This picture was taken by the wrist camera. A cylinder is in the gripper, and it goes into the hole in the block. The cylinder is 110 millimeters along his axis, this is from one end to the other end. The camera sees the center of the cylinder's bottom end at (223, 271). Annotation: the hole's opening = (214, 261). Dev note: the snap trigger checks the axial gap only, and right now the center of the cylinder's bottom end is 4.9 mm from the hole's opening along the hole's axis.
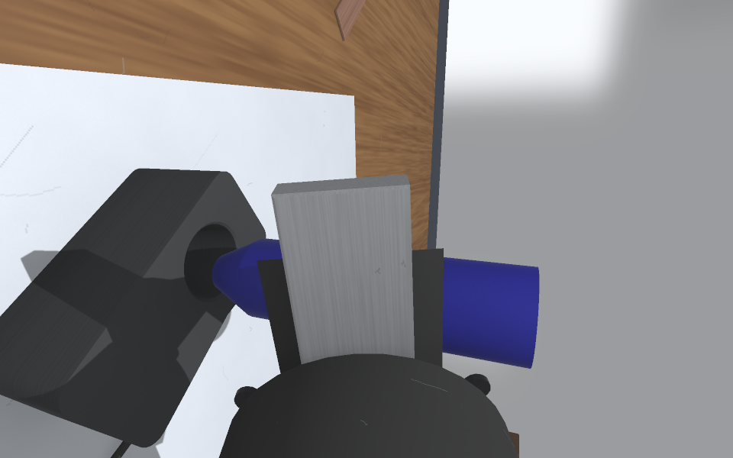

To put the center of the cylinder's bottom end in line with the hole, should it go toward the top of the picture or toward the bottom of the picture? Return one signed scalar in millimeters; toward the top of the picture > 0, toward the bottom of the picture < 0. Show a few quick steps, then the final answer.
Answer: Tip at (223, 271), hole at (214, 261)
Gap along the axis ≈ 4.9 mm
Pushed straight in, it lands at (213, 270)
Its miss has a component of 8.6 px toward the bottom of the picture
Scale that way ≈ 2.59 px/mm
Offset = 8.6 / 2.59 = 3.3 mm
=> +3.3
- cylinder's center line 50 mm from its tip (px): (343, 289)
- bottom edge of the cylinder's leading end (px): (220, 289)
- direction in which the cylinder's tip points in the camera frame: [-0.93, -0.08, 0.35]
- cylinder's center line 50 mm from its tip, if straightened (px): (343, 289)
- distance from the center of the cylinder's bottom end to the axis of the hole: 3.3 mm
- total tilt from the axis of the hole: 0°
